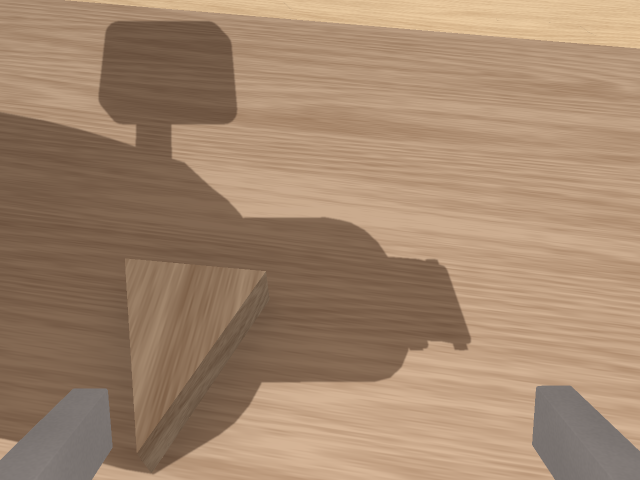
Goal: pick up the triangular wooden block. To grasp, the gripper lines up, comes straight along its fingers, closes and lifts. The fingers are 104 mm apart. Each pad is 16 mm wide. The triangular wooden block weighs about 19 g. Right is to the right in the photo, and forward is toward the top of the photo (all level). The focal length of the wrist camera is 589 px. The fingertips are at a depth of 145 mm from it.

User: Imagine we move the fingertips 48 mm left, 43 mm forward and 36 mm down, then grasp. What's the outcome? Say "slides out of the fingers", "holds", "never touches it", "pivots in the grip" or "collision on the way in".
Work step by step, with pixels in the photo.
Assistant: Open fingertips: (26, 337) and (333, 335)
Their height above the table: 12 mm
Way in: clear.
The fingers overlap it by 20 mm from their tips.
Width at the pads: 35 mm
Once gripped, the pads press on it about 20° from head-on.
Weight: about 19 g
Center of mass: (183, 332)
The pads can hold that.
Answer: holds
